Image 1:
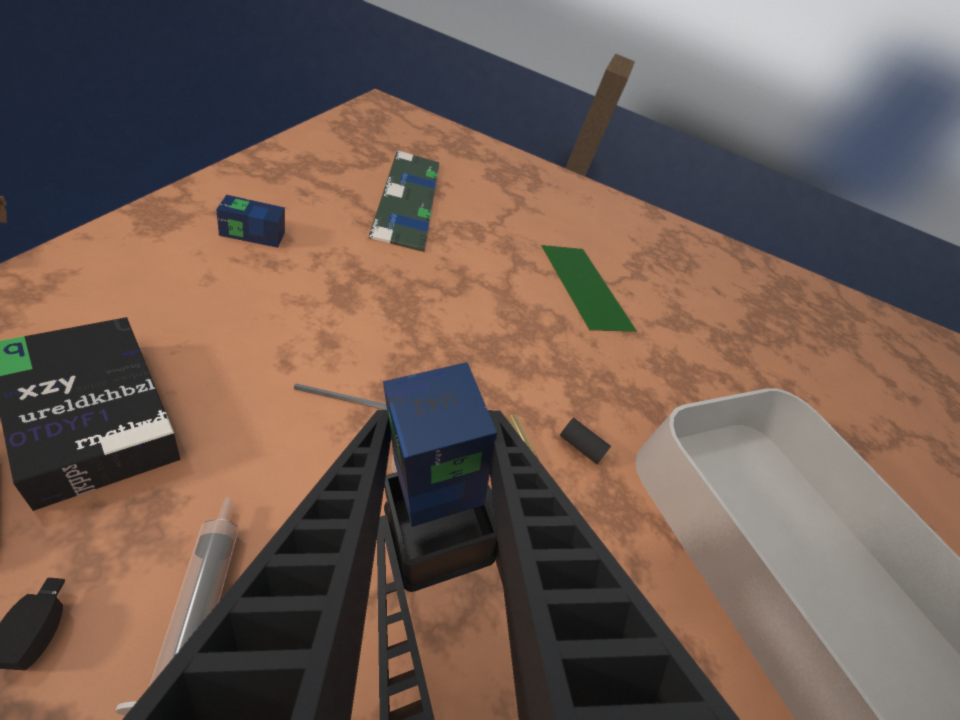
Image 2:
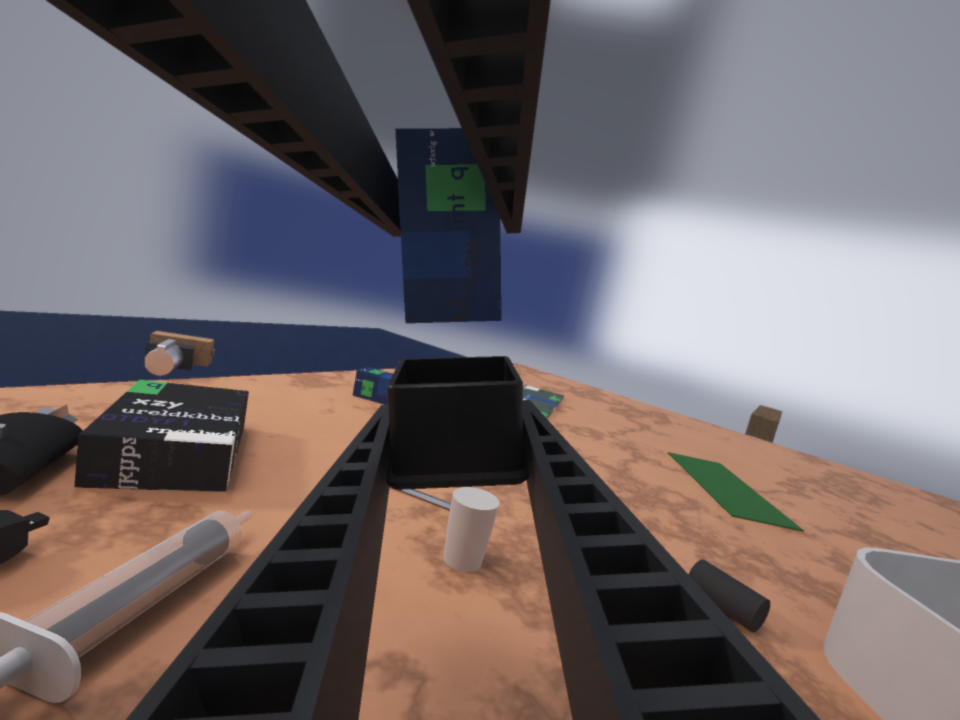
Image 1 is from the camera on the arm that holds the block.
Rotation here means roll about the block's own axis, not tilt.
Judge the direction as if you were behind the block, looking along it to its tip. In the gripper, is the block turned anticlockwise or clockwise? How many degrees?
17° anticlockwise
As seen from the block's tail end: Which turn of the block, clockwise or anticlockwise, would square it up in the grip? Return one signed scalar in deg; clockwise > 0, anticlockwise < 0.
17
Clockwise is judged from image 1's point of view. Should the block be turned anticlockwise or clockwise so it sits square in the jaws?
clockwise
